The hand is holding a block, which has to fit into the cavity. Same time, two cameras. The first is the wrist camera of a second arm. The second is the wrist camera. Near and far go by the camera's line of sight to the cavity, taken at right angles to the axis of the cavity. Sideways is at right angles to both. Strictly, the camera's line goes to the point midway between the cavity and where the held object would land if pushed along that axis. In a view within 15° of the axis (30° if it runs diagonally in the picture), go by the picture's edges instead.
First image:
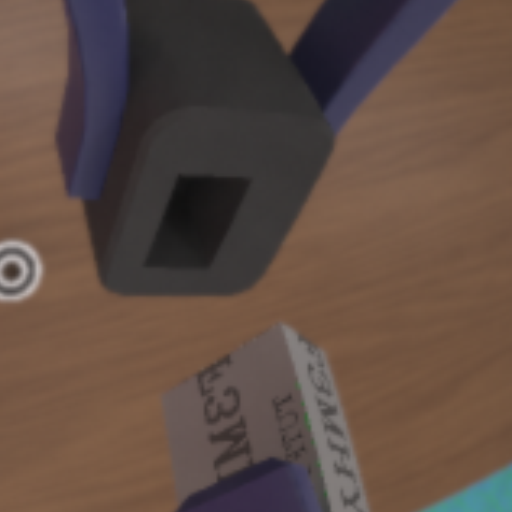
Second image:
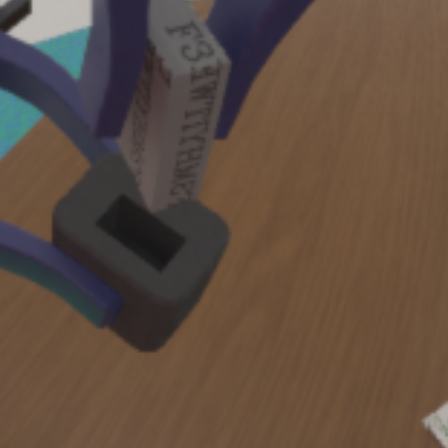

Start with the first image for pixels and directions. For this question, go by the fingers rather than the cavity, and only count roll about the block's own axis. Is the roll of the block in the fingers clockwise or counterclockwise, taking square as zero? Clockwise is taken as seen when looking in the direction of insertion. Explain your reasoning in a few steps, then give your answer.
Across its tip, its midline runs from (185, 404) to (302, 334)
Square in the fingers, that would run from (178, 400) to (308, 339)
So it's rolled about 10° counterclockwise
=> Counterclockwise

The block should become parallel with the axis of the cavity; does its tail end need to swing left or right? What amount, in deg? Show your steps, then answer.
Tip at (242, 371)
10 mm back along its center line: (256, 433)
If it were straight, that would be at (258, 434)
The difference has a component of 1.4 px left
At about 7.22 px/mm, that's 1.4 / 7.22 = 0.2 mm
Its tail end leans asin(0.2 / 10) = 1° that way, so its tip points right
=> 1° right

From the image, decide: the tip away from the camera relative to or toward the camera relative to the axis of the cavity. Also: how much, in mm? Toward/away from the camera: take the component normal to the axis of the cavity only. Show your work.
The first image: tip at (242, 371), cavity at (195, 225)
The second image: tip at (155, 168), cavity at (141, 231)
Let g be the gap along the axis, d the offset away from the first image's camera, and s the offset to the right in the first image
s ≈ 0.3 mm
In the first image it looks 21.8 mm out along the axis: 0.78 g + 0.62 d = 21.8
In the second image it looks -0.3 mm across the axis (right is positive): 0.99 d - 0.12 s = -0.3
Solving: g = 28.2 mm, d = -0.3 mm
=> 0.3 mm toward

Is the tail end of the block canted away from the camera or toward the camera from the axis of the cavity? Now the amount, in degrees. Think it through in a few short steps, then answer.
Tip at (242, 371)
10 mm back along its center line: (256, 433)
If it were straight, that would be at (258, 434)
The difference has a component of 1.4 px toward the camera
At about 2.72 px/mm, that's 1.4 / 2.72 = 0.5 mm
Its tail end leans asin(0.5 / 10) = 3° that way, so its tip points away from the camera
=> 3° toward

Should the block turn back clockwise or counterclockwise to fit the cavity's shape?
counterclockwise

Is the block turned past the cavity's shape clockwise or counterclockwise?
clockwise
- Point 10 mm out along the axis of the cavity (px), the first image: (211, 273)
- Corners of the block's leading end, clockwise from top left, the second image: (115, 140), (160, 127), (197, 199), (150, 214)
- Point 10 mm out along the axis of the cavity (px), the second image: (146, 211)
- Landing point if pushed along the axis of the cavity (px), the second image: (140, 230)
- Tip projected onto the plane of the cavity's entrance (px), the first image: (197, 223)
